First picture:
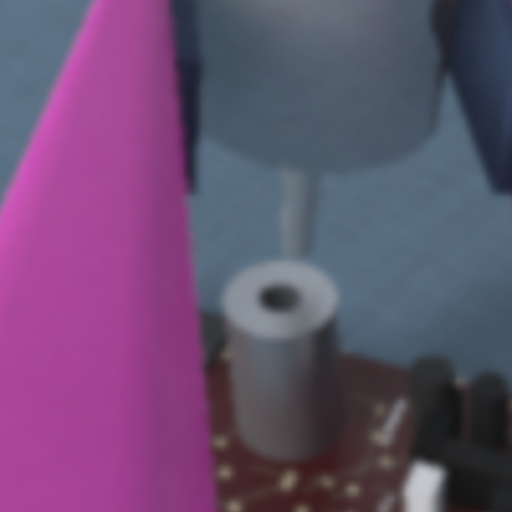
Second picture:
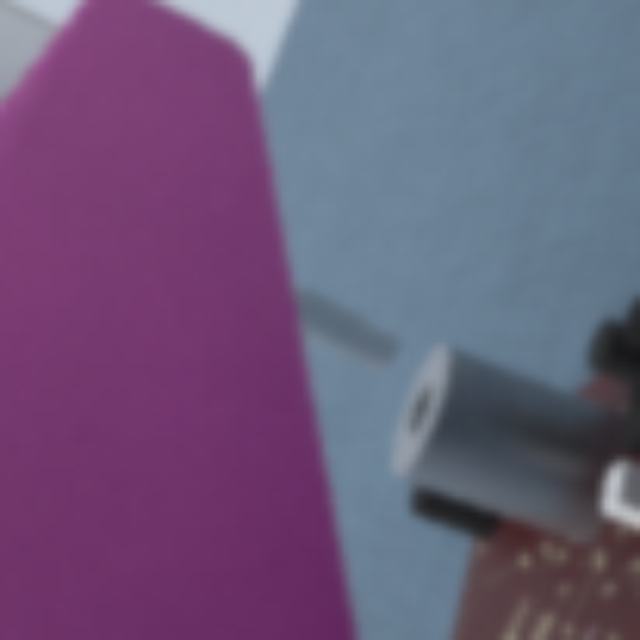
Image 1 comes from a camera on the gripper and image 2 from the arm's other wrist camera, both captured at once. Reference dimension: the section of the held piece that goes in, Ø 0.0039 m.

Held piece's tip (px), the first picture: (296, 249)
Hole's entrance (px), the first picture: (279, 298)
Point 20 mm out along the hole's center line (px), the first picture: (265, 134)
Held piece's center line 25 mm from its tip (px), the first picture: (315, 38)
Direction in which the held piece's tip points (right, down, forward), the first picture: [0.00, 0.86, 0.51]
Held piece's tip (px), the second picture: (390, 354)
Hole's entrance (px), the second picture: (420, 409)
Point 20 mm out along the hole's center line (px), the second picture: (193, 325)
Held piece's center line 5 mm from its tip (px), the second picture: (338, 329)
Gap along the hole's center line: 3.8 mm
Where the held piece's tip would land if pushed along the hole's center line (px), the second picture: (432, 370)
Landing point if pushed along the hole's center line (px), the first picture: (298, 279)
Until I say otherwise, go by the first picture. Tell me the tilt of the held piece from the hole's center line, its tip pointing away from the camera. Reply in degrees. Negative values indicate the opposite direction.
1
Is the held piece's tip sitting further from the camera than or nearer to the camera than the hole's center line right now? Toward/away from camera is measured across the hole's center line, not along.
Further
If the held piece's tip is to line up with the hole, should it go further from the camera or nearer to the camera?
Nearer
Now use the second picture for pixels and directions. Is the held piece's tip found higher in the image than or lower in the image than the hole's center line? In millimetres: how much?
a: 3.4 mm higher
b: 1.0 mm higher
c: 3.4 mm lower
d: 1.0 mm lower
a
